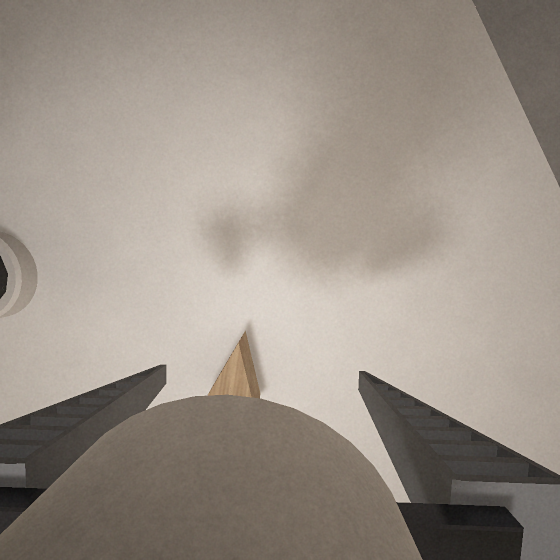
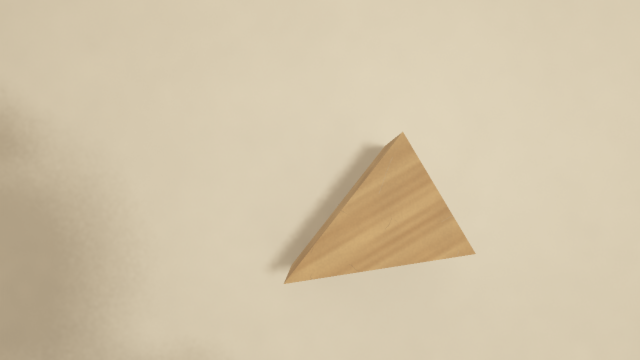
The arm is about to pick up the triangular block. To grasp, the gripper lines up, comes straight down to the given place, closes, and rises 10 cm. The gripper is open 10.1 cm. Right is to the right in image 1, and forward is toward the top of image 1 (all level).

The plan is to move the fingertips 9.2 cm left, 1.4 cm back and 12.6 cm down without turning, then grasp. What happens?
A finger hits the triangular block on the way in.

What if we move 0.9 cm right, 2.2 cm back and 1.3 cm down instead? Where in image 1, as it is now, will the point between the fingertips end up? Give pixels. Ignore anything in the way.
[279, 403]

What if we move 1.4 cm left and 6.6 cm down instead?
[250, 339]

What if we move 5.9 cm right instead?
[374, 377]

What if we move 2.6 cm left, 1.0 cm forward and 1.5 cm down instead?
[219, 349]

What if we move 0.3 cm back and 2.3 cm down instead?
[265, 365]

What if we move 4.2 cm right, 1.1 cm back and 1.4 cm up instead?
[348, 413]

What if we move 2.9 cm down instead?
[265, 357]

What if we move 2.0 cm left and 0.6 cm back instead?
[225, 387]
